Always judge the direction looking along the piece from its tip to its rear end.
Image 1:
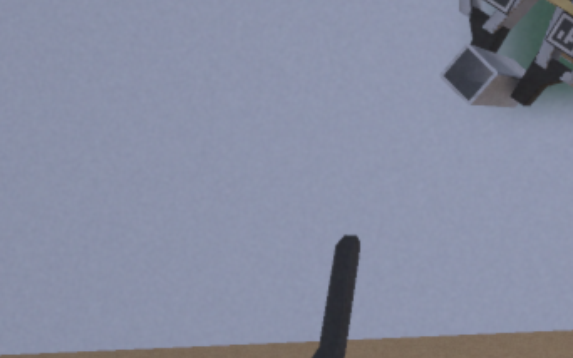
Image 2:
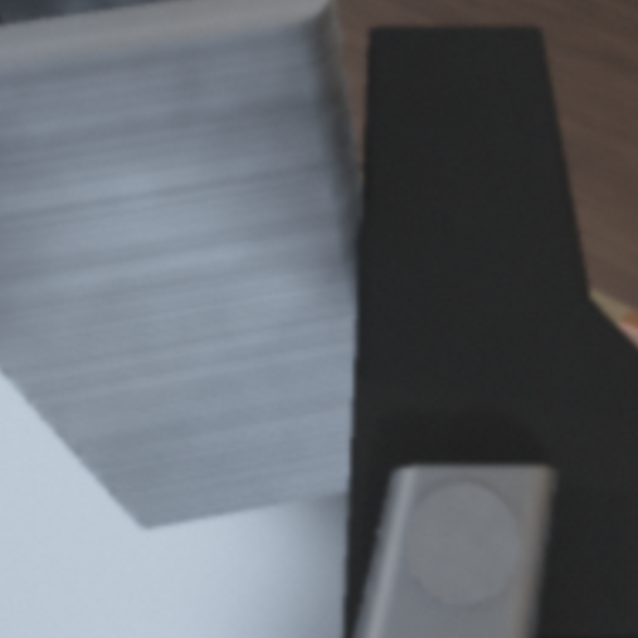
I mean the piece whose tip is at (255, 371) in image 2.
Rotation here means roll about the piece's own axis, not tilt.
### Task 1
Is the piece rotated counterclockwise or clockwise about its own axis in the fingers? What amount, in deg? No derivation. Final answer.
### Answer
10° clockwise

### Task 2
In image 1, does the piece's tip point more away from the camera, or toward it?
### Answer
toward
